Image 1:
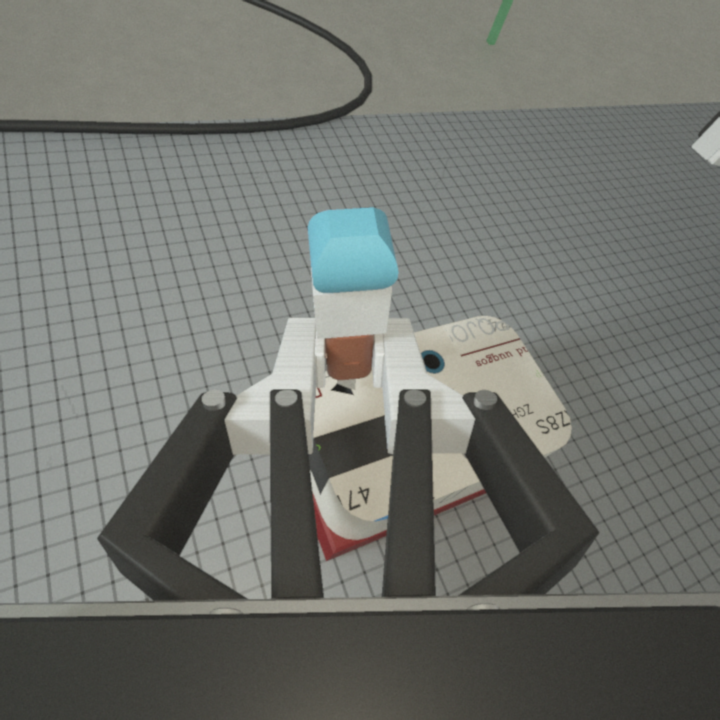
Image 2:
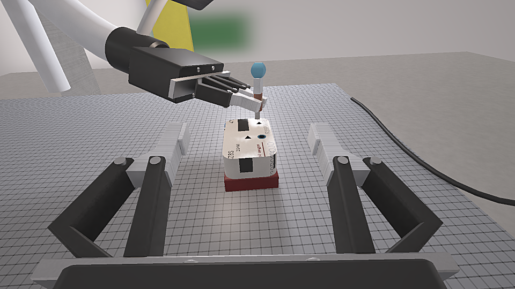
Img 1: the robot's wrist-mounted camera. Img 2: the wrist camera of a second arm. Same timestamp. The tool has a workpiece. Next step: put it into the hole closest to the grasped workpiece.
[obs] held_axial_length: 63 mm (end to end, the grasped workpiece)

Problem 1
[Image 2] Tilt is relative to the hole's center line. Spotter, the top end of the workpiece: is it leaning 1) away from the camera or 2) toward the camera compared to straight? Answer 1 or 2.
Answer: 1
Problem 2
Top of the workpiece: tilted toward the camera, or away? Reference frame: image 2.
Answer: Away
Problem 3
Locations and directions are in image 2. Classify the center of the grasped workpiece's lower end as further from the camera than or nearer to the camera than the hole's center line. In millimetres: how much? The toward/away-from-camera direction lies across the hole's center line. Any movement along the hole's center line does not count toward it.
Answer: 0 mm
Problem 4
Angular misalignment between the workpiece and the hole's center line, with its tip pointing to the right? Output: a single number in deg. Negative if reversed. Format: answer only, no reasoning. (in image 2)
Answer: -3
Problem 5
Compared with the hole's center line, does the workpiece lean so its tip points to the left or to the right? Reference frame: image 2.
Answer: Left
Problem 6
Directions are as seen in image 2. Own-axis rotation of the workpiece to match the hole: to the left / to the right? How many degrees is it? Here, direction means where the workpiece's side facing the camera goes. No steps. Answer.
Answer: Right, 16 deg
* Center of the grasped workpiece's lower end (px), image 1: (348, 382)
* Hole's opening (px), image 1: (343, 386)
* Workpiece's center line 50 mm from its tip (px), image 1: (351, 268)
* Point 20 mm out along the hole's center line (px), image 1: (357, 352)
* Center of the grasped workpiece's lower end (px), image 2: (257, 119)
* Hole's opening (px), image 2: (259, 123)
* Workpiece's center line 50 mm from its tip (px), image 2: (258, 74)
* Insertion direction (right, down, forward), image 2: [0.03, 0.85, 0.52]
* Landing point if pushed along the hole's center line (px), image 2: (257, 123)
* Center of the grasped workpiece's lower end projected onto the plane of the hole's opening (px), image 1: (345, 391)
